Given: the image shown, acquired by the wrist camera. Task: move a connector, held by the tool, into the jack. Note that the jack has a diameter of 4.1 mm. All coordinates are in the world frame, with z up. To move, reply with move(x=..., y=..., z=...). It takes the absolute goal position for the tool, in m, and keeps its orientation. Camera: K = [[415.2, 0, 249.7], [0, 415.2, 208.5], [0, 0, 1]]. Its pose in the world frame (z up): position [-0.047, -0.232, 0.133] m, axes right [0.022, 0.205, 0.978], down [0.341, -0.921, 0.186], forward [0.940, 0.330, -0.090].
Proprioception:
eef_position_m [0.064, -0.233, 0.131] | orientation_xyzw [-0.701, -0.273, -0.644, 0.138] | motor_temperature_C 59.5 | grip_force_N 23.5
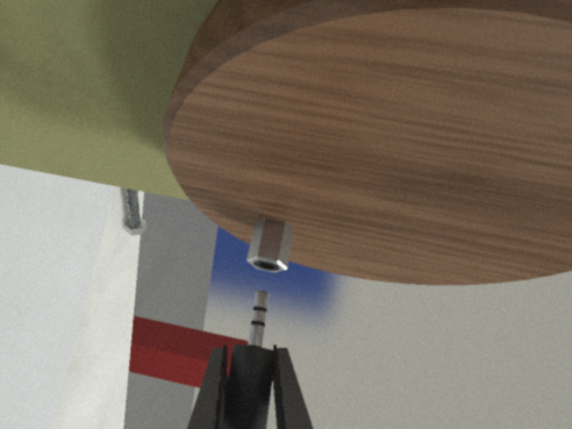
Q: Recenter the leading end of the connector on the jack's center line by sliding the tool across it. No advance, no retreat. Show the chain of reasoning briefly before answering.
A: Now at [0.064, -0.233, 0.131]
Move by [-0.008, 0.001, 0.000]
x: 0.064 - 0.008 = 0.056
y: -0.233 + 0.001 = -0.232
z: 0.131 + 0.000 = 0.131
Final answer: move(x=0.056, y=-0.232, z=0.131)
